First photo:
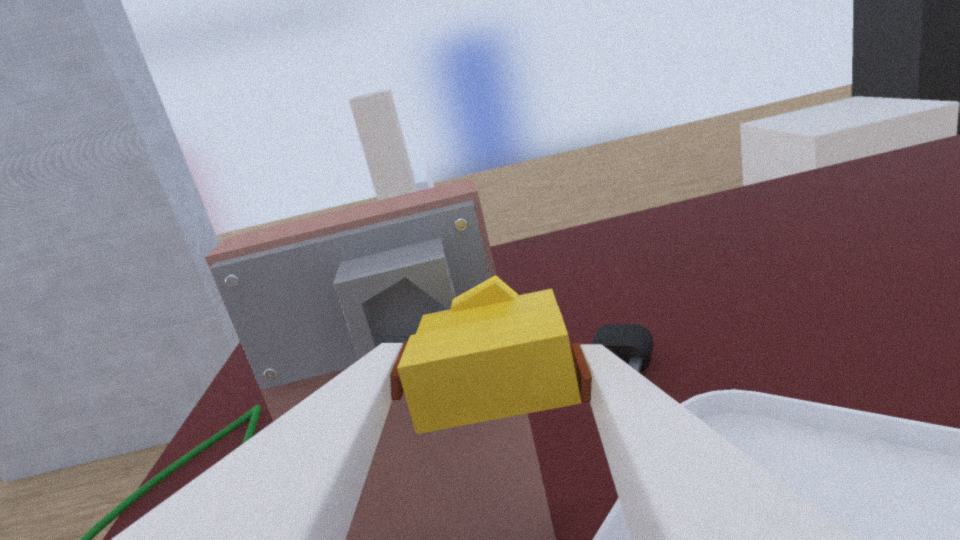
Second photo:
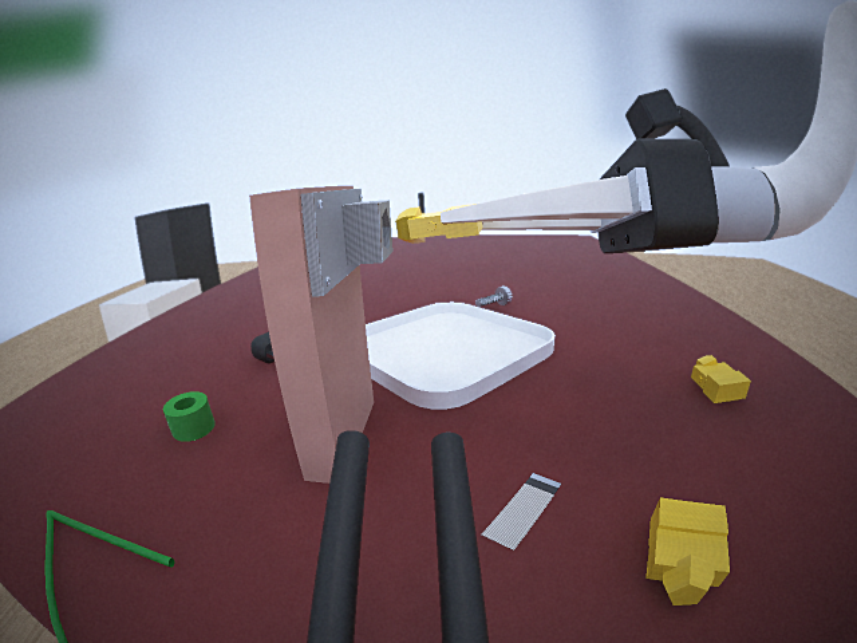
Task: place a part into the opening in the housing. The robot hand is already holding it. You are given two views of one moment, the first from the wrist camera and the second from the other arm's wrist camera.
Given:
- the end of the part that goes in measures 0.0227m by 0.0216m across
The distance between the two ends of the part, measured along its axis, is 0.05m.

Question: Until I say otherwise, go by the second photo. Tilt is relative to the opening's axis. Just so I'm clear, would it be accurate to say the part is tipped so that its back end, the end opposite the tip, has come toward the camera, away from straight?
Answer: Yes

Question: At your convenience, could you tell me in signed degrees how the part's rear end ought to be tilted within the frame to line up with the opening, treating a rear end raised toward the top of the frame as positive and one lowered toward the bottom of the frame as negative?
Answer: -5.1°

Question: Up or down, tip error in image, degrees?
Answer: Down 5.1°

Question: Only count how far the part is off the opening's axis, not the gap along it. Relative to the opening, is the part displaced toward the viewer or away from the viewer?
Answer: Away from the viewer

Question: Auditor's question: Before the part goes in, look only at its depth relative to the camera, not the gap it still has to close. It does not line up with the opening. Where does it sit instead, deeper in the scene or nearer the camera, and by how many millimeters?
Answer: Deeper in the scene, 26.3 mm
